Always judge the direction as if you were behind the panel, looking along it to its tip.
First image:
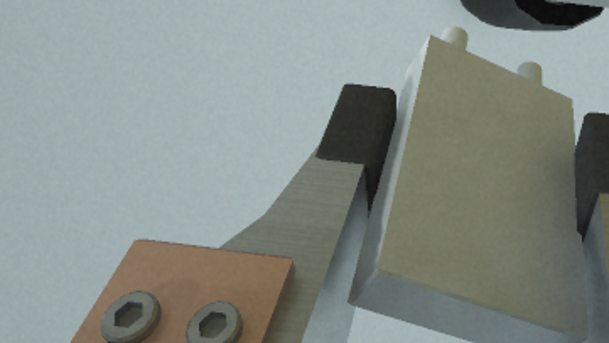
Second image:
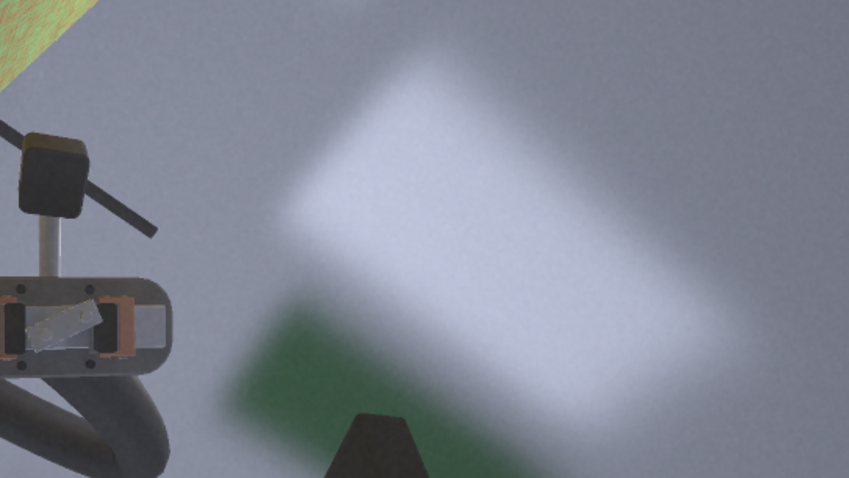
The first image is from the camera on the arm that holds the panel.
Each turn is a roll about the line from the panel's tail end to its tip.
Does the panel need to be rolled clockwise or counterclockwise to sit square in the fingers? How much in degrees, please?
24° counterclockwise
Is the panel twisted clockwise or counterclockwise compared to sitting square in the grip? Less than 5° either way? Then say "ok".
clockwise
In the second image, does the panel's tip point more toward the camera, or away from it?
toward
